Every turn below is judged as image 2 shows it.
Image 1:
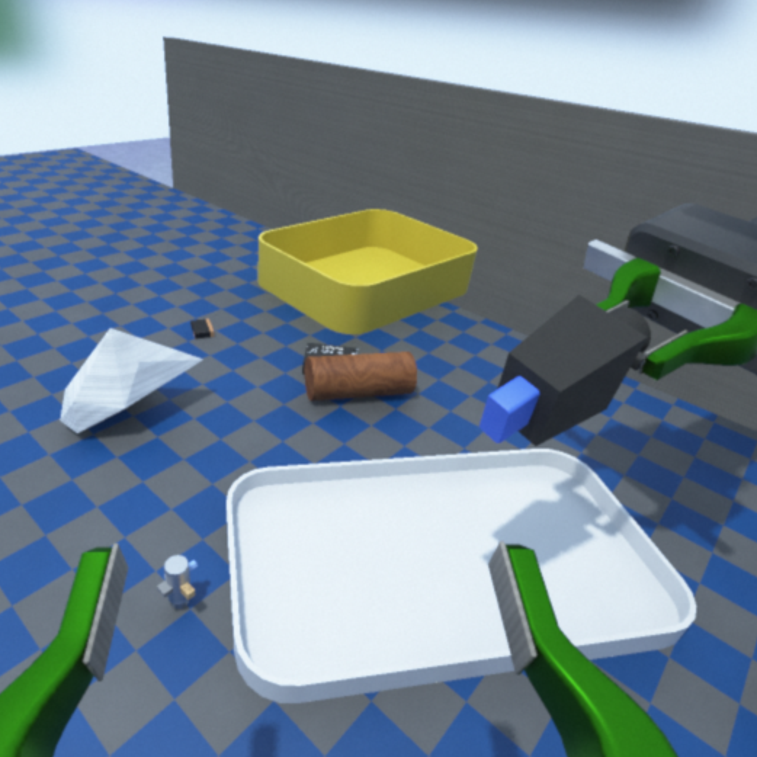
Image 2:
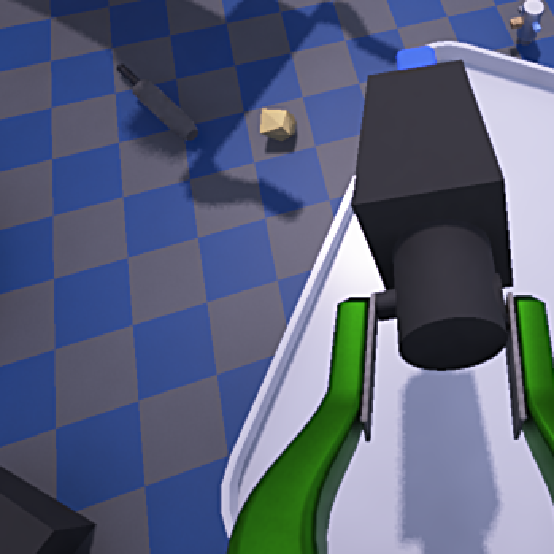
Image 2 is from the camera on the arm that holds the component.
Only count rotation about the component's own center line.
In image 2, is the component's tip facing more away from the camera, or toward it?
Away
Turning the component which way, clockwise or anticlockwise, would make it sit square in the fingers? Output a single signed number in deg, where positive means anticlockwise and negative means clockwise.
-9
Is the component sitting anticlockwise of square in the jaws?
Yes
